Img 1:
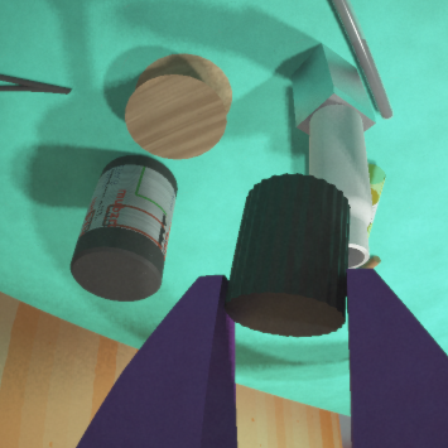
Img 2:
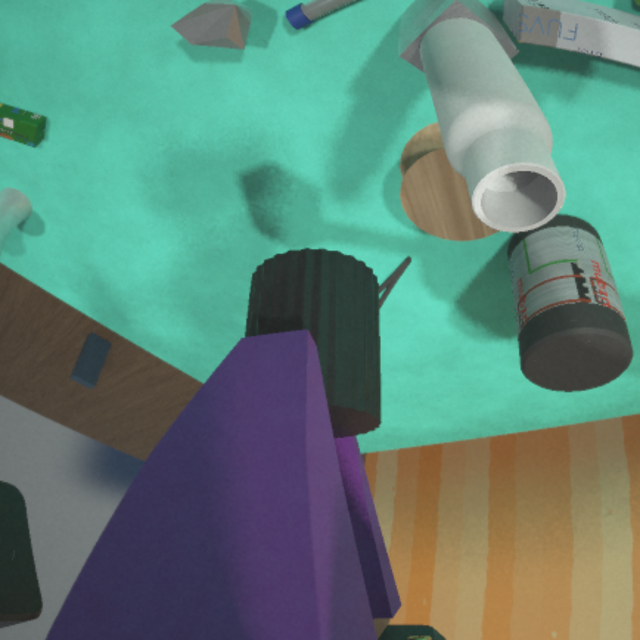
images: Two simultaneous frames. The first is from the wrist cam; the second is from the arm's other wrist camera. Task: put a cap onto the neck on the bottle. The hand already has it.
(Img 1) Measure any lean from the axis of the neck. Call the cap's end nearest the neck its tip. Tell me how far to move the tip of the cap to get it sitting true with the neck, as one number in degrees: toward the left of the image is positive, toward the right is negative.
5°

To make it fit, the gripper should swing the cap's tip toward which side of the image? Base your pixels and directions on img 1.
Left

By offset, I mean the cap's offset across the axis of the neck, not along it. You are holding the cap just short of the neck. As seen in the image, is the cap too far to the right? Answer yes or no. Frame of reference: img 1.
No

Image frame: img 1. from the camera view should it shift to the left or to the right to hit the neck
to the right

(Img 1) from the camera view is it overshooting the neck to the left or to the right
to the left

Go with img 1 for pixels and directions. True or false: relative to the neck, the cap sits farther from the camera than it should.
False
